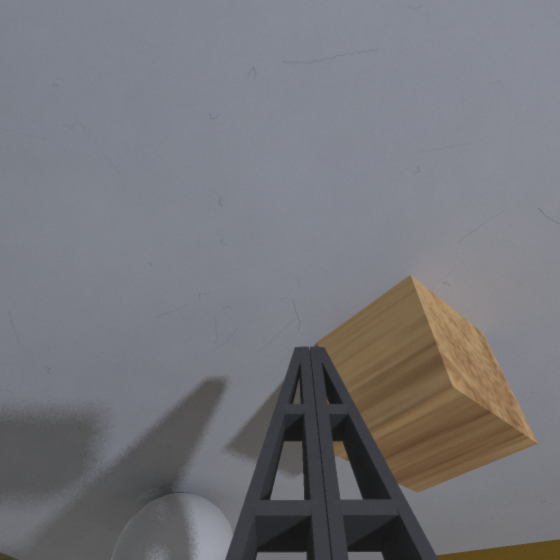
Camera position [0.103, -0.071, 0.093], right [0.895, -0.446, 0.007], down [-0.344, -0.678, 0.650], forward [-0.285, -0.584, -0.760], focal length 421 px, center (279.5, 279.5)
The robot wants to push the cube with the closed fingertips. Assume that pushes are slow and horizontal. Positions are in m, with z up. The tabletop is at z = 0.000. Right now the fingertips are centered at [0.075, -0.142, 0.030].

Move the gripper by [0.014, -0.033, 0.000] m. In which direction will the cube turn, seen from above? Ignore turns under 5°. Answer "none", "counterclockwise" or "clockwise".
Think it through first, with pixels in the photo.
The push goes from [309, 353] to [405, 408].
In the photo, it goes mostly right.
The center of mass is at [414, 386]. Projected to the push's height, it's at [423, 419].
The push's line passes through the center of mass.
Pushing right, through the center of mass, slides it with almost no turn.
Answer: none
